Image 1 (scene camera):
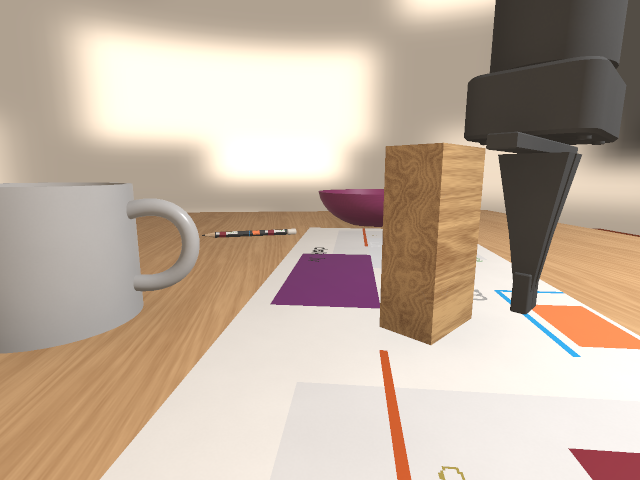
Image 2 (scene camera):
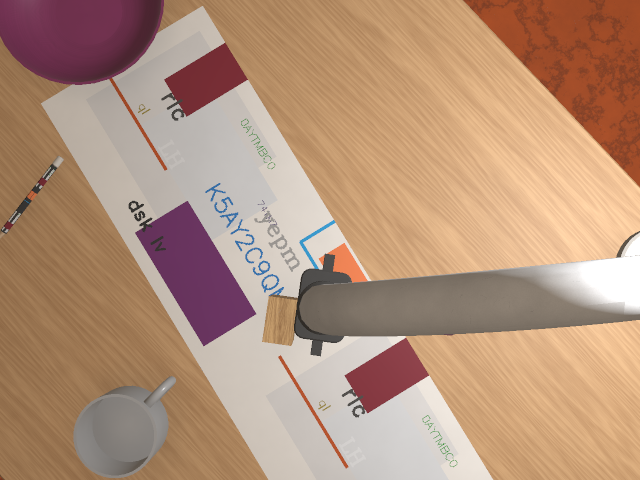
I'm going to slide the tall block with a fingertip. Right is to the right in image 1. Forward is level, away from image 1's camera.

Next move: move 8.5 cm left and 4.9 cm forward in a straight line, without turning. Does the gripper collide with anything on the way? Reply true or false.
true
